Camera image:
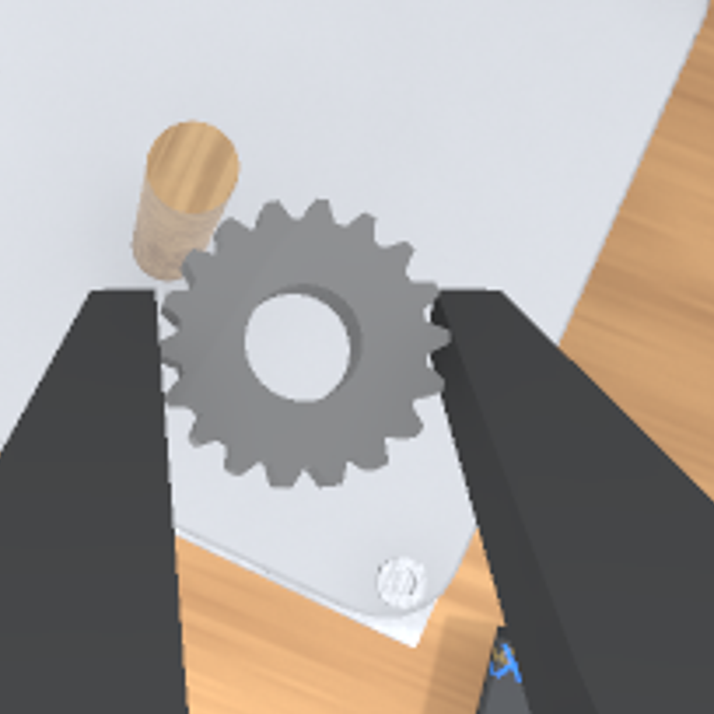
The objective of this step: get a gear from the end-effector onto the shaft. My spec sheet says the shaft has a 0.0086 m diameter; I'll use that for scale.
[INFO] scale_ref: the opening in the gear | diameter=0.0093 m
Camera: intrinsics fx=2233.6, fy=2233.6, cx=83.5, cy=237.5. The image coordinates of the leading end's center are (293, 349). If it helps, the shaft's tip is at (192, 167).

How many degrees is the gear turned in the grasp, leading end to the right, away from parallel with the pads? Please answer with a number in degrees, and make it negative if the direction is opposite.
0
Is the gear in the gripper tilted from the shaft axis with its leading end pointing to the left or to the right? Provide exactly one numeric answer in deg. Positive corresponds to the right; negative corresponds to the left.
0
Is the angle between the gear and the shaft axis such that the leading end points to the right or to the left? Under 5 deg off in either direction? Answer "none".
none
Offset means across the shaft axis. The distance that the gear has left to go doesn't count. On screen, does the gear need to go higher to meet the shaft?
Yes
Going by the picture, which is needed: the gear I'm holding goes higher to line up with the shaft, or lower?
higher
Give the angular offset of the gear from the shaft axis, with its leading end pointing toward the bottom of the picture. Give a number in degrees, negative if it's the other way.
0
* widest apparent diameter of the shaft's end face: 93 px
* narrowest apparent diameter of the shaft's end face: 91 px
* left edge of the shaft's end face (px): (146, 167)
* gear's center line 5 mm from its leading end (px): (299, 345)
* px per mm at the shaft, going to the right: 10.8
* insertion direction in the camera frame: [0.00, 0.12, 0.99]
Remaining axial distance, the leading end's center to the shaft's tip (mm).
Unclear when looking along the axis: probably 4 to 25 mm. A look from the side would settle it.
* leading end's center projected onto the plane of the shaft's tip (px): (274, 364)
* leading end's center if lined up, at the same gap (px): (203, 133)
